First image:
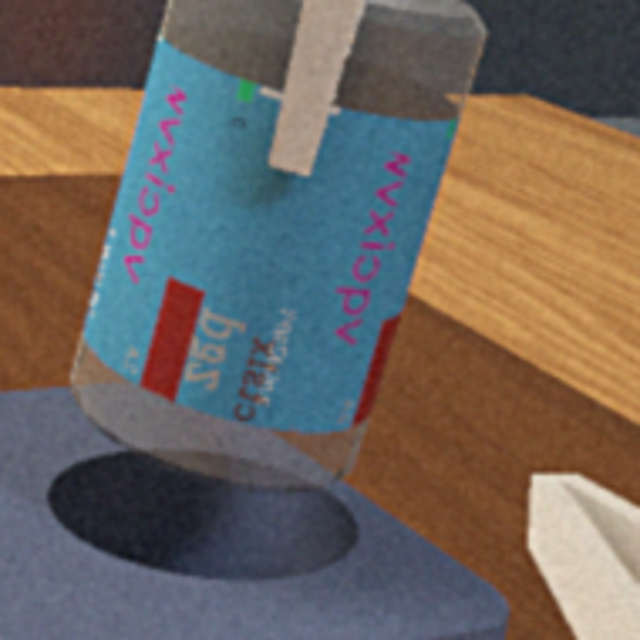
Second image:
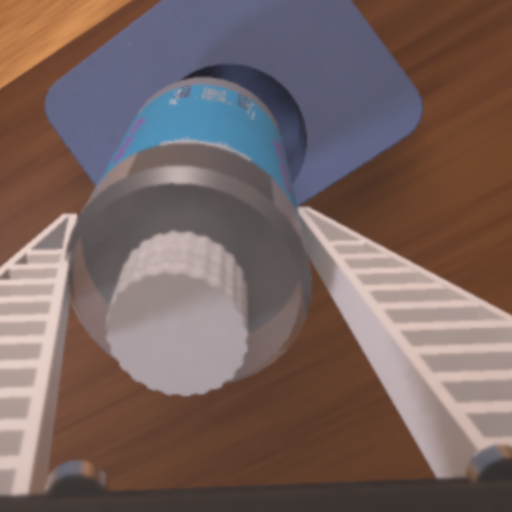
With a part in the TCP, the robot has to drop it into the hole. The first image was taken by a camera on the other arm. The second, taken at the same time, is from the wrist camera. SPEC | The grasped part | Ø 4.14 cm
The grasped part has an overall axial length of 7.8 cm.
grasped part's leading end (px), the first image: (209, 429)
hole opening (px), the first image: (202, 509)
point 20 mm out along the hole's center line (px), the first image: (216, 379)
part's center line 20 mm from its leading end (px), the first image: (246, 298)
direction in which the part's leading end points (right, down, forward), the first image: [-0.24, 0.94, 0.23]
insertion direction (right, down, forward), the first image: [-0.09, 0.97, 0.21]
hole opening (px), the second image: (227, 140)
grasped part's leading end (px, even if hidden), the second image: (204, 149)
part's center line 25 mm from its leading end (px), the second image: (198, 186)
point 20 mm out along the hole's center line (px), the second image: (226, 154)
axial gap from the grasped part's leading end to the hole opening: 14.6 mm
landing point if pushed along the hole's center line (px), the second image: (207, 140)
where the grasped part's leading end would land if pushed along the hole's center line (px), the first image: (198, 525)
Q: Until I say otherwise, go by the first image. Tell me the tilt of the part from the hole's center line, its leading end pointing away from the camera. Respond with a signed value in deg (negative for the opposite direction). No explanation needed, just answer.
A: 1
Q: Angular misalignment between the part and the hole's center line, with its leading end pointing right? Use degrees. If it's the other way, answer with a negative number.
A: -9
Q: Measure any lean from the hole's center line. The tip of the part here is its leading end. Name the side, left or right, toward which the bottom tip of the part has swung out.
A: left
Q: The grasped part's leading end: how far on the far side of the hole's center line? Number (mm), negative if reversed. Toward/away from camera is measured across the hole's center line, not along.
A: -5.9
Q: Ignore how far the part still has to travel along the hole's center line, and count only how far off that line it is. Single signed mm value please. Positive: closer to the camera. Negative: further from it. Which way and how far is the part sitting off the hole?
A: 5.9
